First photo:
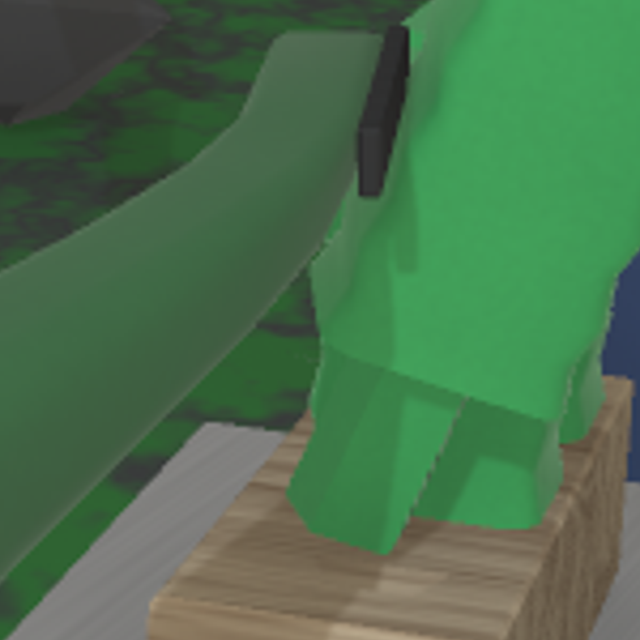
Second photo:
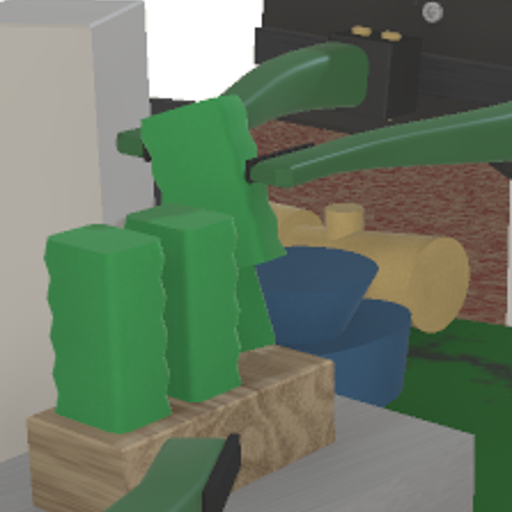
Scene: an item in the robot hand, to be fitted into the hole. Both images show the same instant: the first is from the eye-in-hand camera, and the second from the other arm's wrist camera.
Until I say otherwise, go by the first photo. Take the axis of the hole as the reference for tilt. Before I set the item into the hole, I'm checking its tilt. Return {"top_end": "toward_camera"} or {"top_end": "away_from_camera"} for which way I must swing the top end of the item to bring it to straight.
{"top_end": "away_from_camera"}

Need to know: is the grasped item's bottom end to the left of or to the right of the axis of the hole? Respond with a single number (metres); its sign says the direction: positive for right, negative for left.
-0.002

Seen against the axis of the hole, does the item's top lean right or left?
right

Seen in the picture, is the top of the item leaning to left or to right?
right

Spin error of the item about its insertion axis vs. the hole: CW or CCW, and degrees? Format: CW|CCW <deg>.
CCW 22

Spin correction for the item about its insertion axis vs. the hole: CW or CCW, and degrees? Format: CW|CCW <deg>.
CW 22

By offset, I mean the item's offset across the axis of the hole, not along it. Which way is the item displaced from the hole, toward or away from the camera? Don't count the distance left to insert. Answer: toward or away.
away
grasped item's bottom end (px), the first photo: (345, 529)
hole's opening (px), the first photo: (375, 577)
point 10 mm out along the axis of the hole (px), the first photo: (385, 428)
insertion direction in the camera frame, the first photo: [-0.07, 0.99, 0.14]
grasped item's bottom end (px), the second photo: (258, 347)
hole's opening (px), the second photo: (252, 356)
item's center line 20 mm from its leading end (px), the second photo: (227, 238)
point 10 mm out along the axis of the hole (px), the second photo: (251, 303)
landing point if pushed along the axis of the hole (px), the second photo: (258, 360)
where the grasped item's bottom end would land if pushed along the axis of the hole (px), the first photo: (343, 566)

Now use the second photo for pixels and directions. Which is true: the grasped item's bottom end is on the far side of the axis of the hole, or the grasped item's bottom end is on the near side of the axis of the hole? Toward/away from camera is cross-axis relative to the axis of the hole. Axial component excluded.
near side

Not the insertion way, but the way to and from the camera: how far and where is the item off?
2 mm too close to the camera

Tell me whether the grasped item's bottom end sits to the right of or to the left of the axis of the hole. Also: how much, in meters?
0.001 m right
